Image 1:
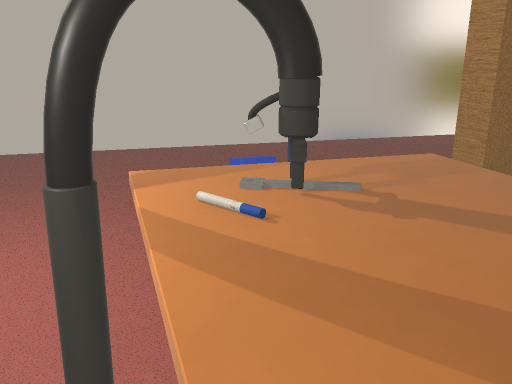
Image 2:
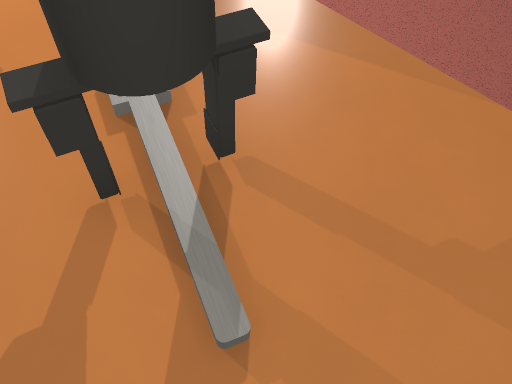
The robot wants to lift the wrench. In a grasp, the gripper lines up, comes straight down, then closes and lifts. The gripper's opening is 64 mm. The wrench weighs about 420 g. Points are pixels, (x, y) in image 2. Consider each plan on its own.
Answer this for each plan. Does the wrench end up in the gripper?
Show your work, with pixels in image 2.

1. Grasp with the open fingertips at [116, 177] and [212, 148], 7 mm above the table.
Way in: clear.
The fingers overlap it by 4 mm from their tips.
Width at the pads: 18 mm
Once gripped, the pads press on it head-on.
Weight: about 420 g
Center of mass: [167, 164], 0 mm horizontally from the middle of where it's gripped
The pads can hold that.
Answer: Yes.

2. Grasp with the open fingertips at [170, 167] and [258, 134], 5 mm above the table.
Way in: a finger hits the wrench at [162, 150].
Answer: No.

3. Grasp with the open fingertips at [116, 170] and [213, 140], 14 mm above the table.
Way in: clear.
Between the pads: nothing. They close 3 mm short of it.
Answer: No.

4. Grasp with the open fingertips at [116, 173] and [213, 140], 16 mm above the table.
Way in: clear.
Between the pads: nothing. They close 5 mm short of it.
Answer: No.

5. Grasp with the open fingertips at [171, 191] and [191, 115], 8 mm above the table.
Way in: a finger hits the wrench at [188, 191].
Answer: No.
